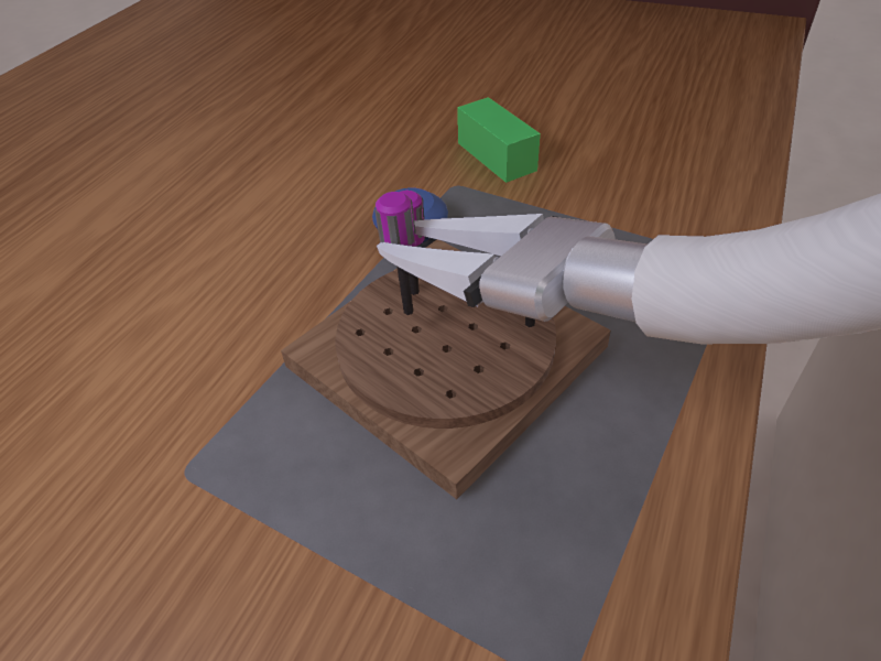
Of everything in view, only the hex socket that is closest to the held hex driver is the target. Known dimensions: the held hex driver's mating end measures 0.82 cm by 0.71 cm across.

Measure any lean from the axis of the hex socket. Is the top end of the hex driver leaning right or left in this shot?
Left.

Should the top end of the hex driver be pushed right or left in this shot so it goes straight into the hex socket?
Right.

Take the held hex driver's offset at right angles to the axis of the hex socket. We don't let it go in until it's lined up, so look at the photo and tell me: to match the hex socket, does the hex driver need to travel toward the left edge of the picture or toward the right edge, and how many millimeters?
Toward the right edge, 5.0 mm

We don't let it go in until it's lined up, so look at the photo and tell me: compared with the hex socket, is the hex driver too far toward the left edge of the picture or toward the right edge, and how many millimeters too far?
Toward the left edge, 5.0 mm

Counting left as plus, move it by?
-5.0 mm

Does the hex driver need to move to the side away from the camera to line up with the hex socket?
Yes
